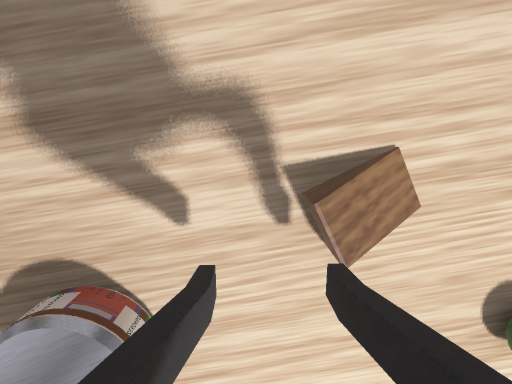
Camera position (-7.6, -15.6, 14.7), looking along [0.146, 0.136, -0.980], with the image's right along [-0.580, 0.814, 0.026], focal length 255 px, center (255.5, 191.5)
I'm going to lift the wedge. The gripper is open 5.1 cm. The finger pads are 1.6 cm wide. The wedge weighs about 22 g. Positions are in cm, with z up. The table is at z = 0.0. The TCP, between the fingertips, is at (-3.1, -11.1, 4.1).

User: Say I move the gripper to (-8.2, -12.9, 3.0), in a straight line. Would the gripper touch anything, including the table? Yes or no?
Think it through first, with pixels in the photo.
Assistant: Path of the gripper's tip: (271, 280) to (303, 163)
Height above the table: 4.1 cm to 3.0 cm
Nothing is in the way.
Answer: No

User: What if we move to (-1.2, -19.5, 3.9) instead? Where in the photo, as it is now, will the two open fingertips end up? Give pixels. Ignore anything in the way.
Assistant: (28, 211) and (148, 210)
